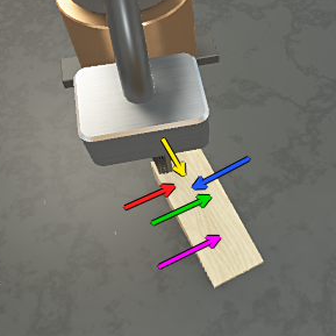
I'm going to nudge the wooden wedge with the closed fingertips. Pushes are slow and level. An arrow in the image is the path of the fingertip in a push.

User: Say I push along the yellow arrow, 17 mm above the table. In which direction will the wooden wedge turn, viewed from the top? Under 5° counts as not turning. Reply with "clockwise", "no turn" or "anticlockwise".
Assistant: no turn
